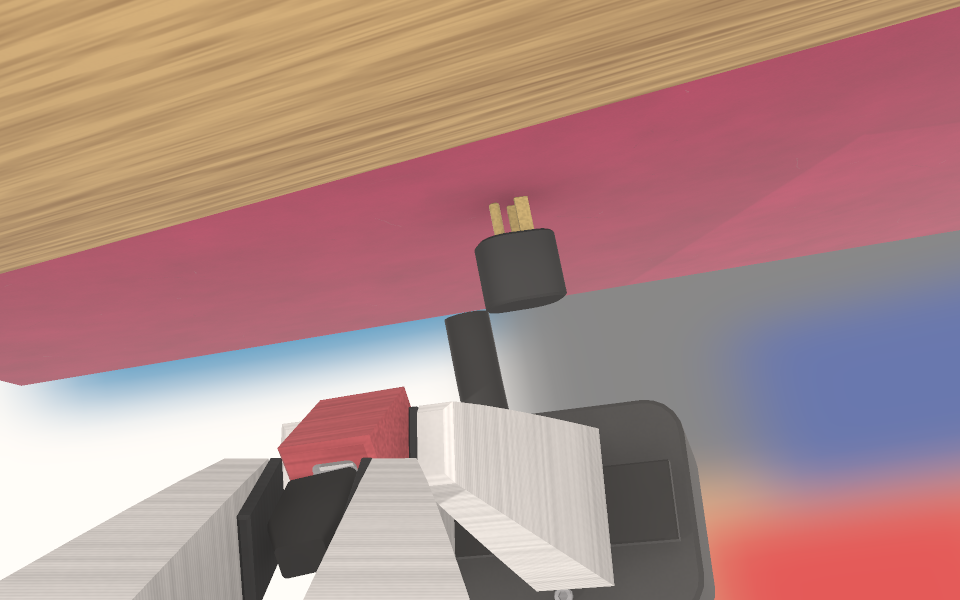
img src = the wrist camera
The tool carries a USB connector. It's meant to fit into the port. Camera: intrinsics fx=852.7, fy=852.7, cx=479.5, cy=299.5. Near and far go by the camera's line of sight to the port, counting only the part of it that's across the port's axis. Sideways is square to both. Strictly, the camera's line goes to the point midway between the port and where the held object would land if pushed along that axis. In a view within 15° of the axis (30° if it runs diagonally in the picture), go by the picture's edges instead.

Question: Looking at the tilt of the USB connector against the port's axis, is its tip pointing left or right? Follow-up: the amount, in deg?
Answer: 7° left

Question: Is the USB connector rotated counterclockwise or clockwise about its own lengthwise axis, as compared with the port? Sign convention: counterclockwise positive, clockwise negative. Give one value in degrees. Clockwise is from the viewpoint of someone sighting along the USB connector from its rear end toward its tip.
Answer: -2

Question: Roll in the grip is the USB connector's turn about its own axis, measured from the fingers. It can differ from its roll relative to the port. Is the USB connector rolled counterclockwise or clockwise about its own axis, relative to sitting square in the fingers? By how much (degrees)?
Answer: 14° counterclockwise

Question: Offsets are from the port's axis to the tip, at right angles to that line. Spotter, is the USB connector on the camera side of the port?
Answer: Yes

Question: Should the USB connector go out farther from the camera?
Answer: Yes

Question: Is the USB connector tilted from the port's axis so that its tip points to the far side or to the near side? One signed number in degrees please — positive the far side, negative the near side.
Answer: 15

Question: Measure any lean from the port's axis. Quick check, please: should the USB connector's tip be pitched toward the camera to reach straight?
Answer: Yes

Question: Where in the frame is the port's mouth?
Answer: (334, 469)

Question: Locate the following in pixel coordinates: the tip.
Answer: (334, 475)

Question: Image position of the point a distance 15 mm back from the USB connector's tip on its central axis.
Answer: (318, 518)

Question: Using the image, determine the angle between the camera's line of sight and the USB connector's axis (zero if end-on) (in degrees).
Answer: 26

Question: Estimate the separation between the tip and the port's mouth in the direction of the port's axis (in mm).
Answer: 3.2

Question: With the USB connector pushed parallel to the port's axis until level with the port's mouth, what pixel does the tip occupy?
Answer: (342, 465)

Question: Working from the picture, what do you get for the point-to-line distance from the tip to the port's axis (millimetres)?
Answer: 1.8
